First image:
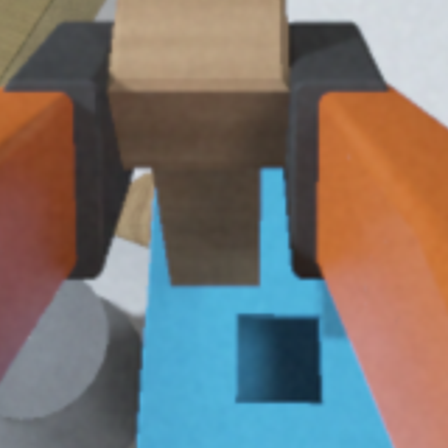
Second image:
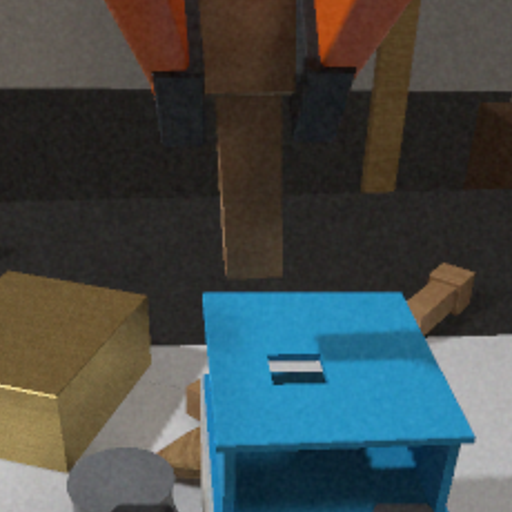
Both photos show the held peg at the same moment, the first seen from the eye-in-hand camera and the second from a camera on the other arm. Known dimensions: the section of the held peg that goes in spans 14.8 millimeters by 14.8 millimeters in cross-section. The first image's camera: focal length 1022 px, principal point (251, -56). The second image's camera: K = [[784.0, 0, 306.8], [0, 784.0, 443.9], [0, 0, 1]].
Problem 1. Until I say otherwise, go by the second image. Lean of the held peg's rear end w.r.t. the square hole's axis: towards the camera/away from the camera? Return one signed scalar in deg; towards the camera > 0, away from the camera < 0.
0
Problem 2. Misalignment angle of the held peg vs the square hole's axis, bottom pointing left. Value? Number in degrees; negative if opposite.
-3
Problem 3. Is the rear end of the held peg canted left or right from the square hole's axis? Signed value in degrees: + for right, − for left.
-3
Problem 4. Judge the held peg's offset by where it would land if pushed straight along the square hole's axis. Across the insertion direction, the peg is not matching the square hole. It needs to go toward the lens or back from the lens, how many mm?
Toward the lens, 8 mm.
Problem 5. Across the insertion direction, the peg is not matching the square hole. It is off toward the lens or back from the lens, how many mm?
Back from the lens, 8 mm.
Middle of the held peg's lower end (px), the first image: (216, 243)
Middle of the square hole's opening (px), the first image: (279, 357)
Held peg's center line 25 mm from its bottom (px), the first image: (211, 175)
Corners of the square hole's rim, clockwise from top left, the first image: (236, 313), (320, 315), (324, 404), (235, 402)
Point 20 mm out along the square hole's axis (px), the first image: (288, 320)
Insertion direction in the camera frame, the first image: [-0.06, 0.63, 0.77]
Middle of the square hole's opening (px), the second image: (297, 368)
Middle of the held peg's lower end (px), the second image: (252, 266)
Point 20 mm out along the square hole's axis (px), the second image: (302, 306)
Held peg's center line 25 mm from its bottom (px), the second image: (249, 174)
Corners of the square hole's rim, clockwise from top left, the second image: (266, 354), (320, 353), (329, 383), (273, 384)
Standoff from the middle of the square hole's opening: 27 mm
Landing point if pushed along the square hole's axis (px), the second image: (249, 350)
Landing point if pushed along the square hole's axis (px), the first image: (211, 300)
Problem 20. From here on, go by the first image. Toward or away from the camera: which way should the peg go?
Toward the camera
